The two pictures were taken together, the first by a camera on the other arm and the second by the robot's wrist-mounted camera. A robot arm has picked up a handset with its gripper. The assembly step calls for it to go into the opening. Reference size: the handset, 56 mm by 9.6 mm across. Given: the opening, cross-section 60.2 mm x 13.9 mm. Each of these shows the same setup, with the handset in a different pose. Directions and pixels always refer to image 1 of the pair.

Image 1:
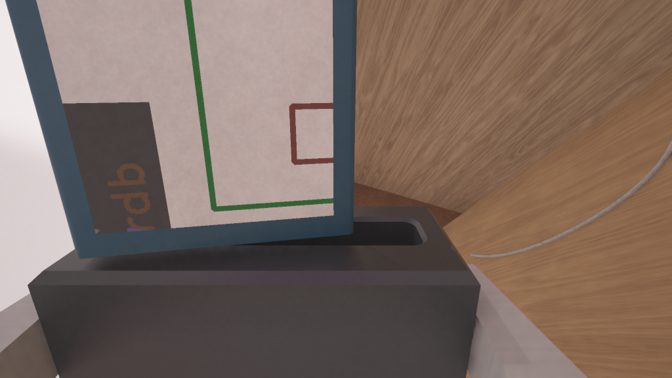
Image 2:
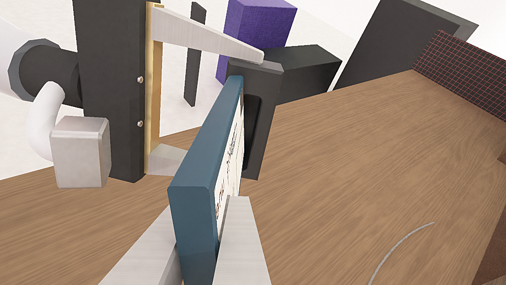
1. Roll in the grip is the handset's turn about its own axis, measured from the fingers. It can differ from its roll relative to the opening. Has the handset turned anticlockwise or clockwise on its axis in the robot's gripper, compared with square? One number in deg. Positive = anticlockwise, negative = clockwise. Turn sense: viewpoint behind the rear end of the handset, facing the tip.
0
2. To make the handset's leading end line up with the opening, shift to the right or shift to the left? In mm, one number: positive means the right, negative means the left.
16.0
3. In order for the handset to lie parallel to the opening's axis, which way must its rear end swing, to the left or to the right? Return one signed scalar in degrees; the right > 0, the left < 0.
0
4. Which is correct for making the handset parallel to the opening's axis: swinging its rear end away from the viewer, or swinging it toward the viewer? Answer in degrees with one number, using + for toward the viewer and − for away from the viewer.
0
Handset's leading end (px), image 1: (227, 235)

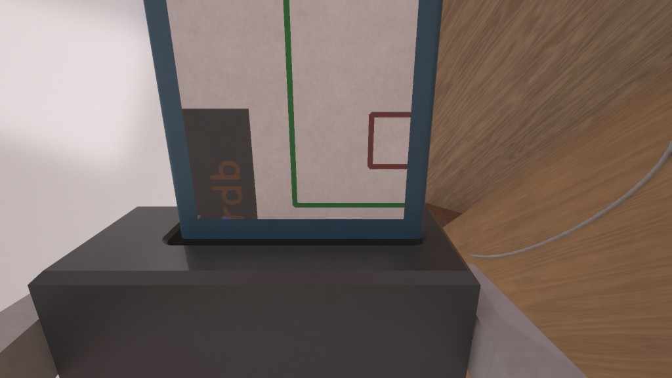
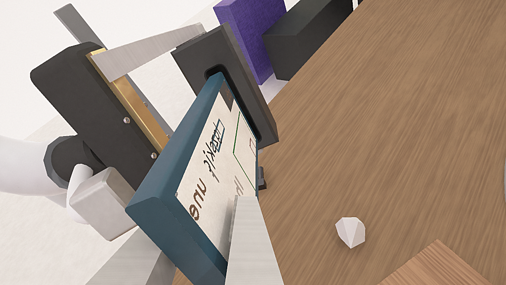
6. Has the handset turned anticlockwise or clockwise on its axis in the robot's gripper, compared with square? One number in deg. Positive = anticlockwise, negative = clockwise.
25
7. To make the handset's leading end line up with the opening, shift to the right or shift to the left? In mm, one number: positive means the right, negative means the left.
-1.6
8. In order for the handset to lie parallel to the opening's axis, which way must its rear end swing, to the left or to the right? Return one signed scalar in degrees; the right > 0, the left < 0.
0
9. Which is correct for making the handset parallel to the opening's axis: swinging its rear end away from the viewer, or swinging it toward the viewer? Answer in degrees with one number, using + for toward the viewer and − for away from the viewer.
0
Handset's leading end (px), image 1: (303, 229)

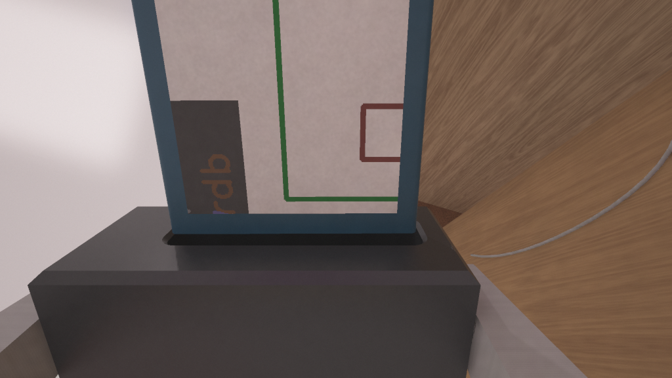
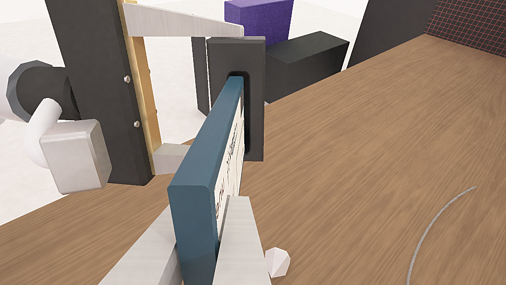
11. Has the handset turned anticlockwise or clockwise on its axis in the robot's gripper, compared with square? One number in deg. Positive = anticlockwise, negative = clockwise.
0
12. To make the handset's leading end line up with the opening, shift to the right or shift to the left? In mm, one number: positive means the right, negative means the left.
0.2
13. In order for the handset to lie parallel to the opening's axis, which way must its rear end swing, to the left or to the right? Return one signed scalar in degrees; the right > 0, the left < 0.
0
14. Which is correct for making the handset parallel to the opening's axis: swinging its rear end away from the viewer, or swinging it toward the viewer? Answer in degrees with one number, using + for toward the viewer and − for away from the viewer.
0
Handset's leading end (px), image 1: (295, 224)

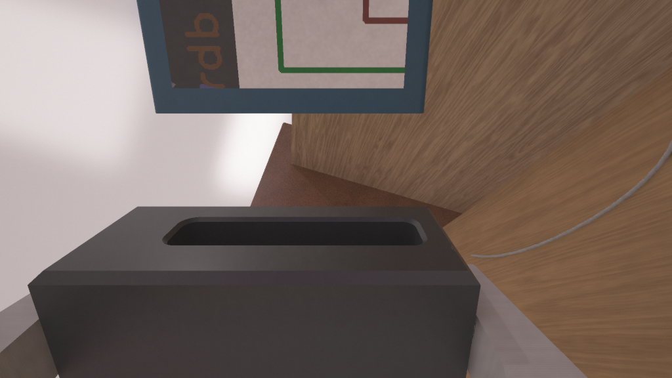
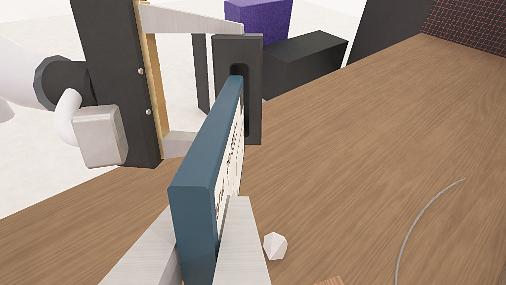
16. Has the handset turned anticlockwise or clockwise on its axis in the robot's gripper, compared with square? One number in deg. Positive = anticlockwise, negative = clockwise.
0
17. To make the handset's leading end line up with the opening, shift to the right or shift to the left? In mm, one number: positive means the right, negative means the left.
0.0
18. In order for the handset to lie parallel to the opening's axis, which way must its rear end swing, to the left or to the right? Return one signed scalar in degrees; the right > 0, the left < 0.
0
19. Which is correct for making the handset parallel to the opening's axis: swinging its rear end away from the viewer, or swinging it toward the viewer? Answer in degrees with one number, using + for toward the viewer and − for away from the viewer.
0
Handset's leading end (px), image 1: (292, 110)

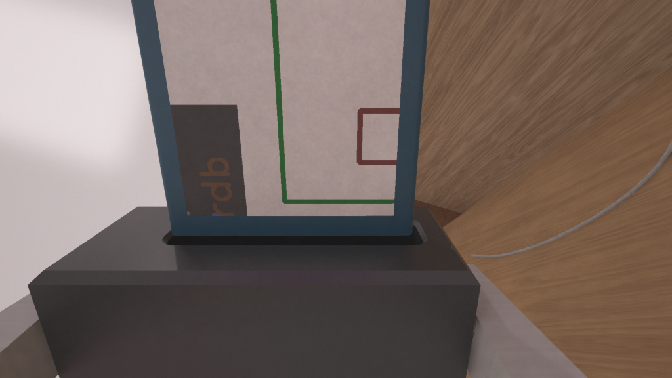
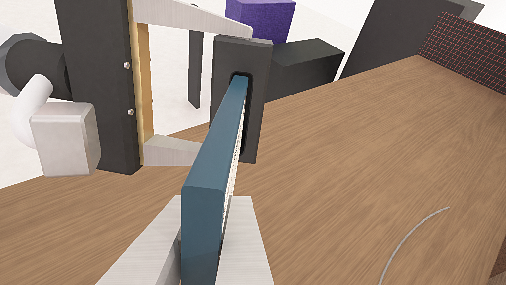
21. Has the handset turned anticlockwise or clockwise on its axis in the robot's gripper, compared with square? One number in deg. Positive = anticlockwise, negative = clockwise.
-7
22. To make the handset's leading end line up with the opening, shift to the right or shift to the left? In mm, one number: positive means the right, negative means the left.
0.7
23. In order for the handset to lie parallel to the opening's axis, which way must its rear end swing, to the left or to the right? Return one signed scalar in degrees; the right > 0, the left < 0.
0
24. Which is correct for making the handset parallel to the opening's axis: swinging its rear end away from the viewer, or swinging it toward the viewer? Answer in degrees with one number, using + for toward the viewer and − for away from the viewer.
0
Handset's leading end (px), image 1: (294, 226)
